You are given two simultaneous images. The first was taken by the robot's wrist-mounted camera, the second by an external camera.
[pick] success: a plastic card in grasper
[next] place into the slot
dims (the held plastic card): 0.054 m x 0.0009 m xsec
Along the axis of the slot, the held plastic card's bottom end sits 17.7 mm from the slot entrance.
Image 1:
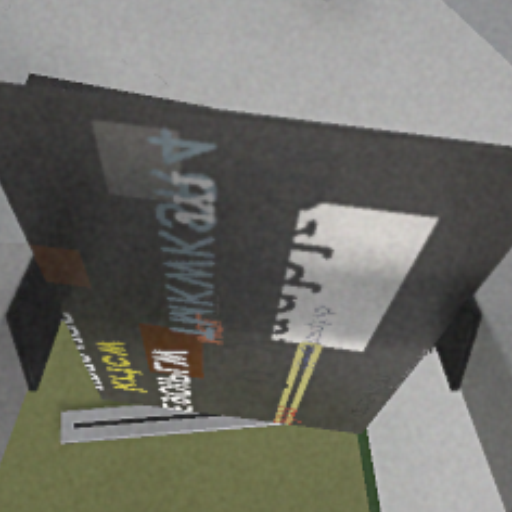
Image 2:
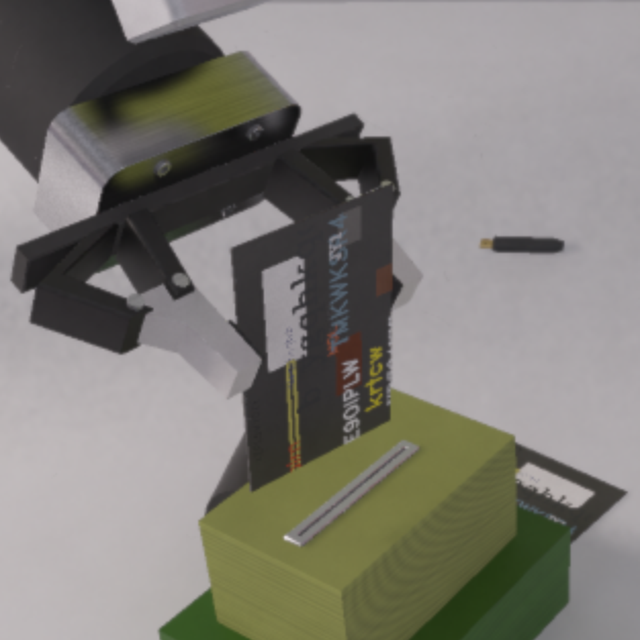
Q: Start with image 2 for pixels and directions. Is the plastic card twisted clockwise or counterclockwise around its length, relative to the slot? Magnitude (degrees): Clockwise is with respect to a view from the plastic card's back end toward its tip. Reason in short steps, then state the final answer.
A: Across its tip, its midline runs from [254, 490] to [386, 421]
Matched to the slot, that would run from [267, 499] to [373, 414]
So it's rolled about 12° clockwise
So: clockwise, 12°
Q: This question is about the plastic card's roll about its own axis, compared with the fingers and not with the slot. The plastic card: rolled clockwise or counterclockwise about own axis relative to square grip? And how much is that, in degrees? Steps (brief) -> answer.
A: Across its tip, its midline runs from [254, 490] to [386, 421]
Square in the fingers, that would run from [261, 495] to [379, 417]
So it's rolled about 7° clockwise
So: clockwise, 7°
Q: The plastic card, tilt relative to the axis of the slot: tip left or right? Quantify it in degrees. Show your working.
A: Tip at [322, 455]
50 mm back along its center line: [318, 323]
If it were straight, that would be at [306, 316]
The difference has a component of 11.3 px right
At about 3.5 px/mm, that's 11.3 / 3.5 = 3.2 mm
Its back end leans asin(3.2 / 50) = 4° that way, so its tip points left
So: left, 4°
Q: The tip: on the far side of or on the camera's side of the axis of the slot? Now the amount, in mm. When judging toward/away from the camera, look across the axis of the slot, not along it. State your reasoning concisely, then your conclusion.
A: Tip at [322, 455], slot at [354, 489]
Gap along the axis ≈ 17.7 mm
Pushed straight in, it lands at [327, 499]
Its miss has a component of 6.9 px towards the camera
Scale that way ≈ 1.94 px/mm
Offset = 6.9 / 1.94 = 3.6 mm
So: camera's side, 3.6 mm
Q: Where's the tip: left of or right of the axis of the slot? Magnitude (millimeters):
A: left, 8.8 mm
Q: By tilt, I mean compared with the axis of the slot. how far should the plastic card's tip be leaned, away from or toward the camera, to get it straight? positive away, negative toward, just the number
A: -5°
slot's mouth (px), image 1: [191, 415]
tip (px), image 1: [231, 415]
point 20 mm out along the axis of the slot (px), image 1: [188, 397]
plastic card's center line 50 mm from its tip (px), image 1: [243, 306]
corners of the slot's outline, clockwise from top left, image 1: [78, 422], [300, 404], [301, 409], [78, 427]
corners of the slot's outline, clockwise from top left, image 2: [299, 532], [402, 448], [405, 449], [302, 533]
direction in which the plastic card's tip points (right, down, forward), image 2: [-0.04, 0.75, 0.66]
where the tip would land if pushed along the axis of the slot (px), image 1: [229, 429]
